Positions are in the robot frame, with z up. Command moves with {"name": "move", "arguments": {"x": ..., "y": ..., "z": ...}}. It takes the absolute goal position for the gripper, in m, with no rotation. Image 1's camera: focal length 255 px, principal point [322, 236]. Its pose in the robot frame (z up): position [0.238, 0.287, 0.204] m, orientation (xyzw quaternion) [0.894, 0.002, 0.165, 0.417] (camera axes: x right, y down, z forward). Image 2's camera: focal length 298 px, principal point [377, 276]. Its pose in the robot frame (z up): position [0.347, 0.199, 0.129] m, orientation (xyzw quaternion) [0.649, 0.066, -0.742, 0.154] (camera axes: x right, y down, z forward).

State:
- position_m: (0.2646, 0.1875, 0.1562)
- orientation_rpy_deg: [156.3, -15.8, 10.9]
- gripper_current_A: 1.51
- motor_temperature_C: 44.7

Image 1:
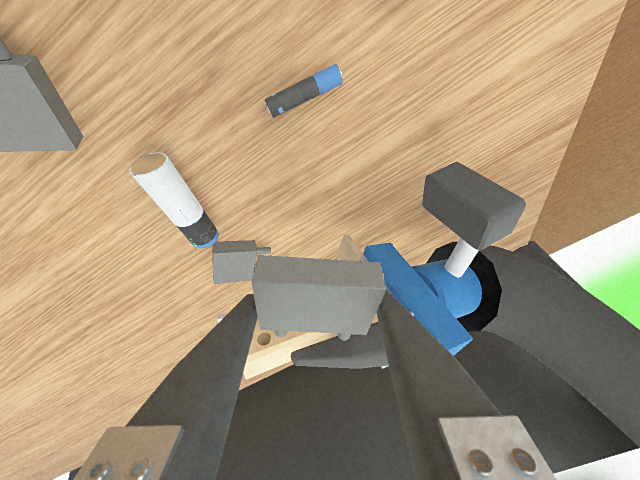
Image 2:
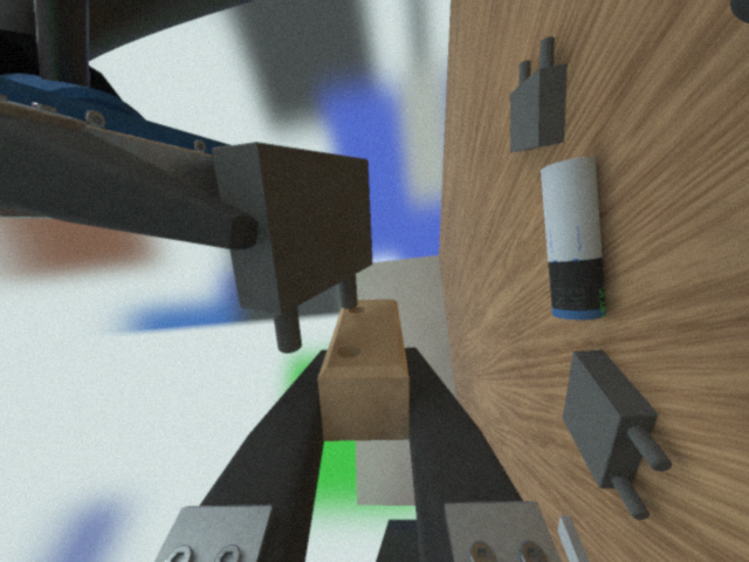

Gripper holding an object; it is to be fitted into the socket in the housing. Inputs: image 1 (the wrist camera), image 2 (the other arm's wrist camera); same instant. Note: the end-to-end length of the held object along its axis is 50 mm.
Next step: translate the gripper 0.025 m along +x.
{"name": "move", "arguments": {"x": 0.2896, "y": 0.1875, "z": 0.1562}}
